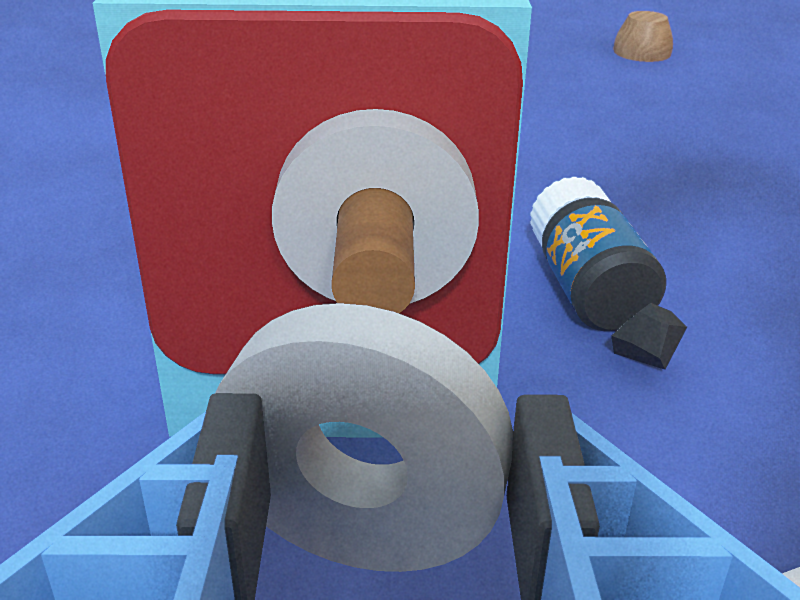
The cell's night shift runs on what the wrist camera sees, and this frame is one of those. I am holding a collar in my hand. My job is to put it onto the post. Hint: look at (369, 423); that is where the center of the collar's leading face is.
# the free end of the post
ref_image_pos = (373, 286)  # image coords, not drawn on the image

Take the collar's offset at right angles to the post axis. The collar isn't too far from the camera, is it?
No, it isn't.
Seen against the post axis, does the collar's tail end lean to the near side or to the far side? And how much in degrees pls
Far side, 1 degree
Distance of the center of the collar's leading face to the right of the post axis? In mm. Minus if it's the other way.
0.1
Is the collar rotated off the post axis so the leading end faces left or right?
Right
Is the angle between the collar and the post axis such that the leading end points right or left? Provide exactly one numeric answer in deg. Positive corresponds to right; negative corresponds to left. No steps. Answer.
15
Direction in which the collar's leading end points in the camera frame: [0.25, -0.55, 0.80]
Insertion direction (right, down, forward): [-0.01, -0.56, 0.83]
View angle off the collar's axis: 45 degrees
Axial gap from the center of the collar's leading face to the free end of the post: 33.5 mm
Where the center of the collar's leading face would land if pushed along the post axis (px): (373, 278)
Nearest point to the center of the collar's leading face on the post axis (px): (368, 432)
